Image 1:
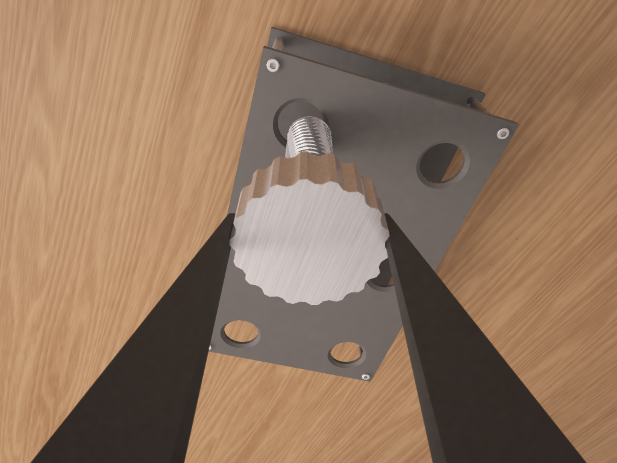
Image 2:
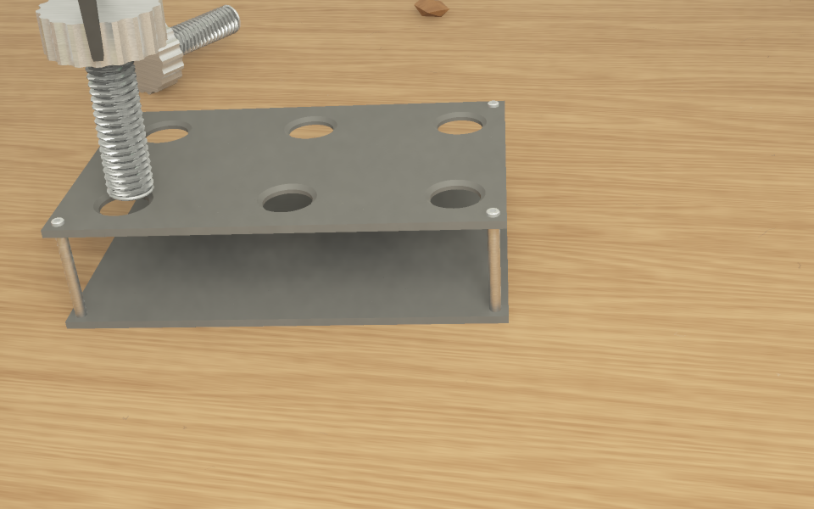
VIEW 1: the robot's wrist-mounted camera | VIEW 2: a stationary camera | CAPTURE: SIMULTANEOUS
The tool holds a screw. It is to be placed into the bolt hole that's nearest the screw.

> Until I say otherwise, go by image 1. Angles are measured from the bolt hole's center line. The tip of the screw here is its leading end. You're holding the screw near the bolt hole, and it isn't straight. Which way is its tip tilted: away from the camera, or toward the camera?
toward
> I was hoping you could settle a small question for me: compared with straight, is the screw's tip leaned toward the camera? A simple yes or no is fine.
Yes
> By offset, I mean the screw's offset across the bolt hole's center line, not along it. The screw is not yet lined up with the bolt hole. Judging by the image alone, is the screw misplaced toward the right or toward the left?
Toward the right
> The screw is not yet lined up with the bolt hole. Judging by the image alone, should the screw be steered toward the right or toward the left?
Toward the left
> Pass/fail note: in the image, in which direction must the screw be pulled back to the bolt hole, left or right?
Left
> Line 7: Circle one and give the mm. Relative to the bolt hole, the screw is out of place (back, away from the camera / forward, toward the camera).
Back, away from the camera, 4 mm
